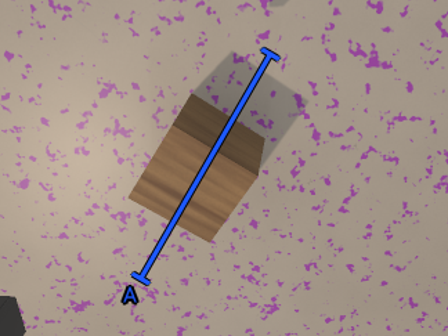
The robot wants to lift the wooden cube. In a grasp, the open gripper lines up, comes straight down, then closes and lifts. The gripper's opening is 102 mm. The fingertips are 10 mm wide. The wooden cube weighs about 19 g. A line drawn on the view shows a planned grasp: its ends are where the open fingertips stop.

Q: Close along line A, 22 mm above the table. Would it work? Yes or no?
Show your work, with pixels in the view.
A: Open fingertips: [140, 278] and [270, 54]
Way in: clear.
The fingers overlap it by 9 mm from their tips.
Width at the pads: 31 mm
Once gripped, the pads press on it head-on.
Weight: about 19 g
Center of mass: [200, 166], 1 mm horizontally from the middle of where it's gripped
The pads can hold that.
Answer: Yes
